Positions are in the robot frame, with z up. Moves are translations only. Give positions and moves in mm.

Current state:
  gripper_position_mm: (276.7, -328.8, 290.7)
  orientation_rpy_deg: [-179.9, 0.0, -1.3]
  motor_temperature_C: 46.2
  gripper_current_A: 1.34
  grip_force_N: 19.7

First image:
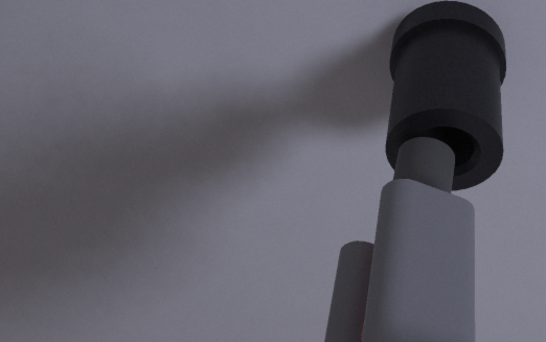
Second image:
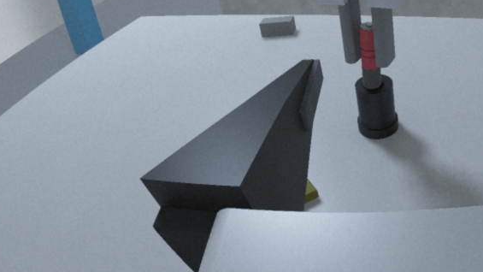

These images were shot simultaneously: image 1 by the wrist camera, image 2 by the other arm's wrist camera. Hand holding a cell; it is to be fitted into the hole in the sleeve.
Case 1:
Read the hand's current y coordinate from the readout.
-328.8 mm
